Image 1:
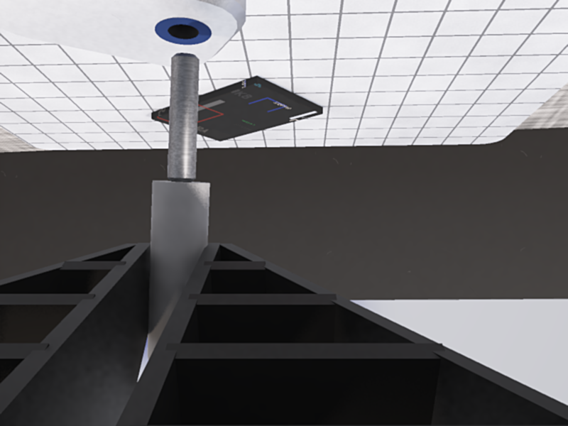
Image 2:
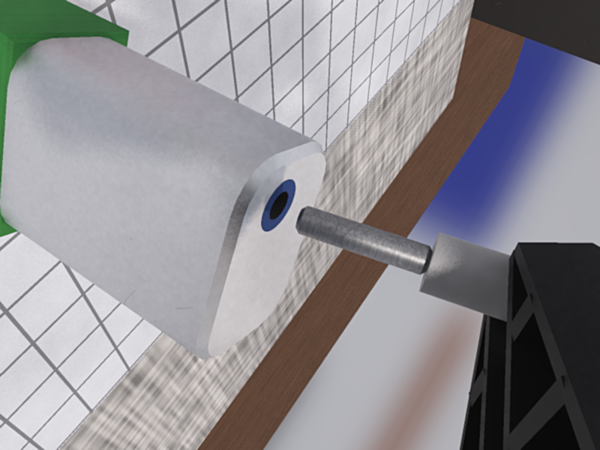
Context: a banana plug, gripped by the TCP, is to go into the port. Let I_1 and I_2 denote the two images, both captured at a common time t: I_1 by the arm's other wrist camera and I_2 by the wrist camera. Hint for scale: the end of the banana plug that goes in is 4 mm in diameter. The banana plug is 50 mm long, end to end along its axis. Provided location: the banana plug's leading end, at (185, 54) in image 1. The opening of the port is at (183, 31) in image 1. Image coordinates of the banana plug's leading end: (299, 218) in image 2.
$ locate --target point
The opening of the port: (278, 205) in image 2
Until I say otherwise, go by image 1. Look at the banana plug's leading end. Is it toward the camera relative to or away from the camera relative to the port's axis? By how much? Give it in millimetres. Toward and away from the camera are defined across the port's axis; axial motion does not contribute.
0.6 mm toward
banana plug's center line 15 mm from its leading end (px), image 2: (406, 254)

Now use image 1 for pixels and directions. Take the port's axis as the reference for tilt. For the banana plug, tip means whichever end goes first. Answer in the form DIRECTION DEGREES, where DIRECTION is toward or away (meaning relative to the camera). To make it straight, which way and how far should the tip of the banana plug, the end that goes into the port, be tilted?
away 14

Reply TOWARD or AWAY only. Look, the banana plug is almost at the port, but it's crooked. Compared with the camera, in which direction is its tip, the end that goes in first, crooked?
TOWARD
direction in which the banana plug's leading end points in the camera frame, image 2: [-0.93, -0.31, 0.17]
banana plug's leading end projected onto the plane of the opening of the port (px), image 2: (276, 205)

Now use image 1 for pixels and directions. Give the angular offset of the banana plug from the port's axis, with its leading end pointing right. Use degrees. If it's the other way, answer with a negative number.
0
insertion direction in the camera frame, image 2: [-0.82, -0.46, 0.35]
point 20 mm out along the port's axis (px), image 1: (179, 166)
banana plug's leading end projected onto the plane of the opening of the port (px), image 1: (186, 29)

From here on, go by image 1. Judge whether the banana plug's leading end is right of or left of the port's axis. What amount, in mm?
0.4 mm right

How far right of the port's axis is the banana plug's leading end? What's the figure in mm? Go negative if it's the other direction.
+0.4
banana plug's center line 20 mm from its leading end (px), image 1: (180, 195)
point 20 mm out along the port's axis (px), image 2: (406, 276)

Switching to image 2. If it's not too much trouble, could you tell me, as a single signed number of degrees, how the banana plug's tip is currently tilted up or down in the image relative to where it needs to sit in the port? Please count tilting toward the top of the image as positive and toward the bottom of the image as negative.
-10°

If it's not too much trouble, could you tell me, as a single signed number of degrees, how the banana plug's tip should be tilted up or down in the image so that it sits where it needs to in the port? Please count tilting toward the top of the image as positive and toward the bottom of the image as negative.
+10°
